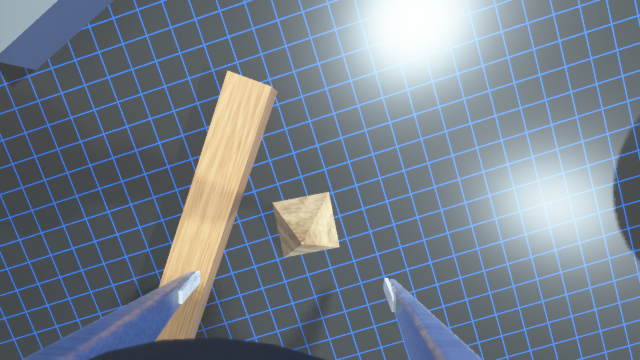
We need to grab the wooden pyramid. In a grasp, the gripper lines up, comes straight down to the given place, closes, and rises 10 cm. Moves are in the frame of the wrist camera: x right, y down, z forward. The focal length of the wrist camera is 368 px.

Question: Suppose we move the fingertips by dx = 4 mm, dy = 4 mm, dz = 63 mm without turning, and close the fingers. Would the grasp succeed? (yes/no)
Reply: no

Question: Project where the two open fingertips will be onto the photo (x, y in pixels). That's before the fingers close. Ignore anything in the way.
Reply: (246, 253) and (370, 258)

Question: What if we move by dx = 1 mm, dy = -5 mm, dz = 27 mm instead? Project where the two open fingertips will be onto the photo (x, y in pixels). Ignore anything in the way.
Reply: (223, 249) and (376, 255)

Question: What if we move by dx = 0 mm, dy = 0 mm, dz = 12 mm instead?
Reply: (210, 269) and (378, 275)

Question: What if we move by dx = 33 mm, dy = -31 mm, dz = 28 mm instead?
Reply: (297, 189) and (448, 194)

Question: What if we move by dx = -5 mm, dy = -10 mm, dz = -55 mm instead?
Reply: (92, 298) and (407, 310)

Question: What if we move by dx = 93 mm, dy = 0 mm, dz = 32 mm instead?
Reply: (431, 257) and (580, 263)

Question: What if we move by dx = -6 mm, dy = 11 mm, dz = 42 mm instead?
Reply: (216, 276) and (355, 281)

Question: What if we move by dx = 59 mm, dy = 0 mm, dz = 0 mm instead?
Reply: (364, 276) and (548, 283)
